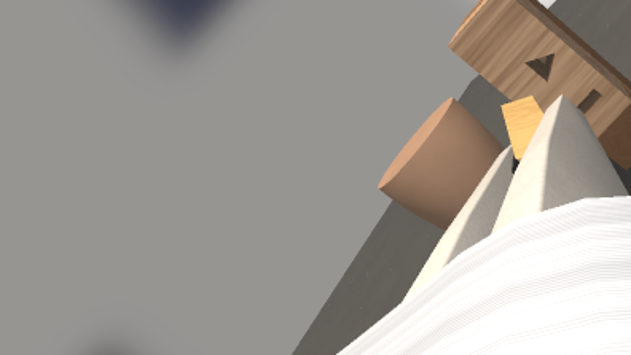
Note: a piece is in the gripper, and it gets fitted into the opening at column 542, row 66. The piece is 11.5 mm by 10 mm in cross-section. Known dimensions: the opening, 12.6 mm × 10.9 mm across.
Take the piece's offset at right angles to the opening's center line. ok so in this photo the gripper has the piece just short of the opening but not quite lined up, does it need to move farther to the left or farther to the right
farther to the right
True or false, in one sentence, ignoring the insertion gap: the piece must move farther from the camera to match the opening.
False, it must not move farther from the camera.
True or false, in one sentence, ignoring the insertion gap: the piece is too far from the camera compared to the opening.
True, it is too far from the camera.
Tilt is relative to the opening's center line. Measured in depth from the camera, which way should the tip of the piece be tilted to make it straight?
Toward the camera
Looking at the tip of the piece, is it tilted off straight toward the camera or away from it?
Away
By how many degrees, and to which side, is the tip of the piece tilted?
5° to the left
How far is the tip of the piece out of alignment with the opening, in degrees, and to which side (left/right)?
5 degrees, left
